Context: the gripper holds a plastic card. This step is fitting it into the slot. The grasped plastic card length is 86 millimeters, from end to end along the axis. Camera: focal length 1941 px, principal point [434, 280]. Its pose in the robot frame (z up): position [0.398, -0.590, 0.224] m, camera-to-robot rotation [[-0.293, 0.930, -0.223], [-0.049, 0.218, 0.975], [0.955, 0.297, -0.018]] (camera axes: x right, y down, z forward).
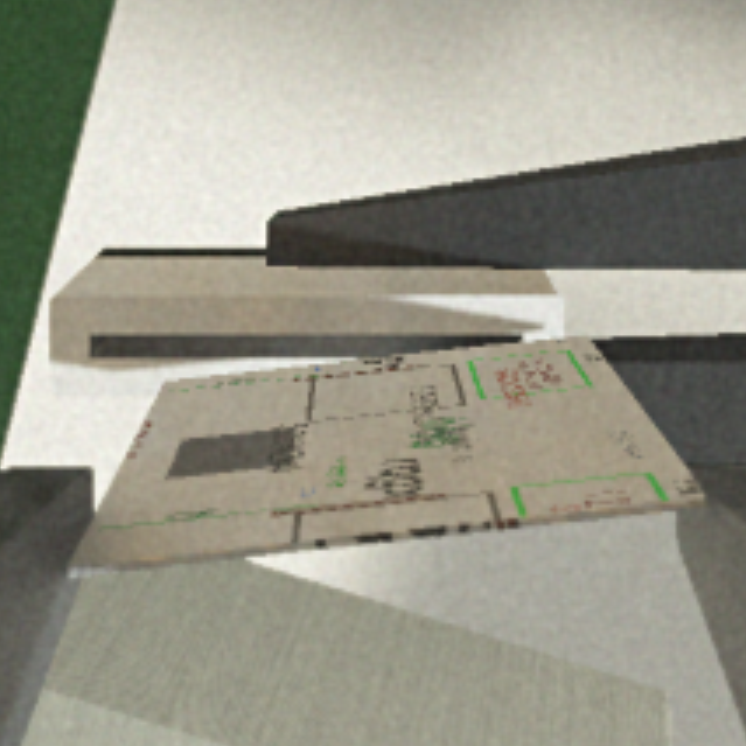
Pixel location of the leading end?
[376, 360]
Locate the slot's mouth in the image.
[307, 346]
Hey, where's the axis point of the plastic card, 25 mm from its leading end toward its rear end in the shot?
[379, 398]
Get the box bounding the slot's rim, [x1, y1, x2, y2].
[88, 335, 524, 358]
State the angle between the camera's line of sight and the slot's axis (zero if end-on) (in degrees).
11
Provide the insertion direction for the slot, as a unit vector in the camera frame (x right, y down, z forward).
[-0.02, -0.15, 0.99]
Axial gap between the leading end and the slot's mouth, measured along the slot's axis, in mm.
Can't tell exactly when looking along the axis: probably 0 to 16 mm. A side view would settle it.
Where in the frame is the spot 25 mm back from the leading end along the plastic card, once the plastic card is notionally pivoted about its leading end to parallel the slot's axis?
[375, 403]
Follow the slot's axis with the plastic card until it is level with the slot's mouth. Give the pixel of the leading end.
[376, 354]
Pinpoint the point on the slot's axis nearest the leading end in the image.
[305, 352]
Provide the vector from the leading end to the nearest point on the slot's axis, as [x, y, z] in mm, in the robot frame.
[1.7, -0.2, -8.9]
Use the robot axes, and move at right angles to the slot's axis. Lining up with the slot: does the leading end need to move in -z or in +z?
-z
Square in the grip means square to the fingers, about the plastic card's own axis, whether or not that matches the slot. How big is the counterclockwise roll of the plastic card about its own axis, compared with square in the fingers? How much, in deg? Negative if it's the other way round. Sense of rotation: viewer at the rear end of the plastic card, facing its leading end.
6
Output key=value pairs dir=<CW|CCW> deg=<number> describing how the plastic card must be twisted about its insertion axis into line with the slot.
dir=CW deg=6
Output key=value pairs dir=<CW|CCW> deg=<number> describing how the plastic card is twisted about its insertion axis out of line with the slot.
dir=CCW deg=6
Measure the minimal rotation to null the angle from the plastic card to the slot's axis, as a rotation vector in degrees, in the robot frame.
[0, 0, 2]
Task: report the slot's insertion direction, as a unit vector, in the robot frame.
[-0.36, 0.93, -0.09]
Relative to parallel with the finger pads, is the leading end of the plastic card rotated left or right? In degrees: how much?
1° left
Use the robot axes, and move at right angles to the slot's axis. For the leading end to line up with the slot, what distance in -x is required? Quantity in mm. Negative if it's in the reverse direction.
-2
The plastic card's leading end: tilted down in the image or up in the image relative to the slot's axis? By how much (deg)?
1° down
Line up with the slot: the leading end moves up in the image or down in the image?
Up
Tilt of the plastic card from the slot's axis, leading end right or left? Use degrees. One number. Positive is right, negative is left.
-1
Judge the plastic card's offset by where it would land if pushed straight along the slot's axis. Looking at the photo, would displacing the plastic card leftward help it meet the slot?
Yes
